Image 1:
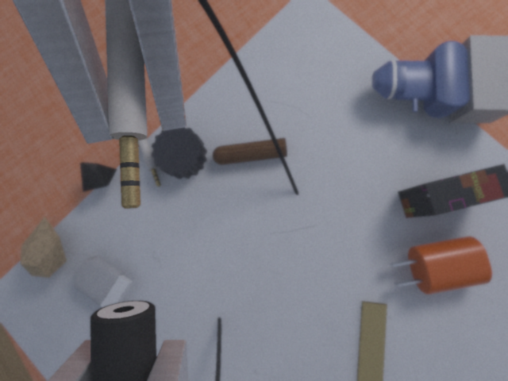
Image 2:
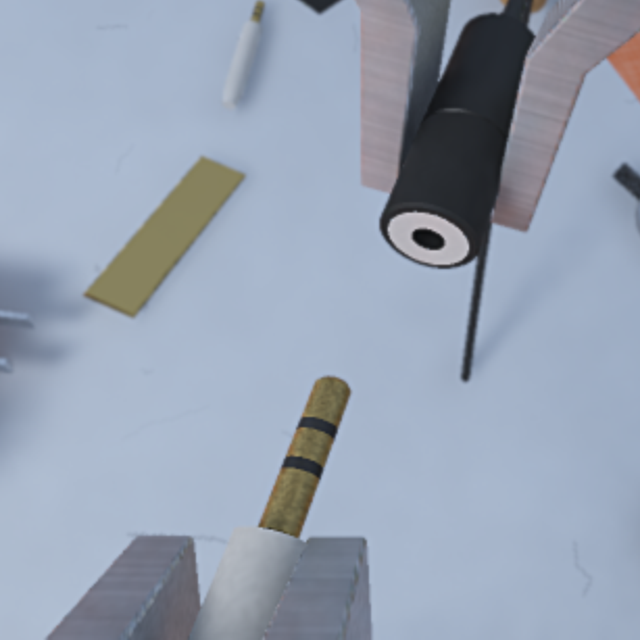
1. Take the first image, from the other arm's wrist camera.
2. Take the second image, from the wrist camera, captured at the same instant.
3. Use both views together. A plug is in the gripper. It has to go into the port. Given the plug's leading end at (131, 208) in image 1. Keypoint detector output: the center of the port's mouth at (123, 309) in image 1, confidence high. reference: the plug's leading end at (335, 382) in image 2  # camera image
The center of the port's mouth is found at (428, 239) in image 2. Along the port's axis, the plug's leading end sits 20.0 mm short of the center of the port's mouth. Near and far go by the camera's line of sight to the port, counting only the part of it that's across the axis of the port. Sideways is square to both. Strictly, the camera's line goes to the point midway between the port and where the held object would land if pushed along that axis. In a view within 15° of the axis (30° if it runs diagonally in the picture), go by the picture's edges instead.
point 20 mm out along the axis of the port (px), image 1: (121, 208)
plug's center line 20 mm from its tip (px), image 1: (127, 106)
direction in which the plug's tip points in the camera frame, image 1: [0.06, 1.00, -0.07]
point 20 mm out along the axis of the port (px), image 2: (367, 403)
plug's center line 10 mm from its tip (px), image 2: (293, 491)
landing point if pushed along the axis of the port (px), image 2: (402, 217)
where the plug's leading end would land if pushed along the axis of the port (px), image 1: (133, 313)
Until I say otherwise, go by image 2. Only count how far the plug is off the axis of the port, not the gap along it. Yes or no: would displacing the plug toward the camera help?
No
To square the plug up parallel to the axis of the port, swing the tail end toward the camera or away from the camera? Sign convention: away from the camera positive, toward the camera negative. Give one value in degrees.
-1.2
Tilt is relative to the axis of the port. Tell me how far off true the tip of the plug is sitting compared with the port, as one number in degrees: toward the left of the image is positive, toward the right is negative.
1.6°
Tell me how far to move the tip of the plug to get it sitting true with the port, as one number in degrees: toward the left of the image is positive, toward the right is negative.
-1.6°
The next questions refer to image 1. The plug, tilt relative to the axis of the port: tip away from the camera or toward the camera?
toward
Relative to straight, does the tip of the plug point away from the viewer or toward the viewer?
toward
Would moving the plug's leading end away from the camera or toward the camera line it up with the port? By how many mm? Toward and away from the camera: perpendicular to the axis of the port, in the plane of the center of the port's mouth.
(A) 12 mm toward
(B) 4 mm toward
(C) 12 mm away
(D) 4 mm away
D
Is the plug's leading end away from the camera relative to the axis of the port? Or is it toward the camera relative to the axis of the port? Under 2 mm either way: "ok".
toward
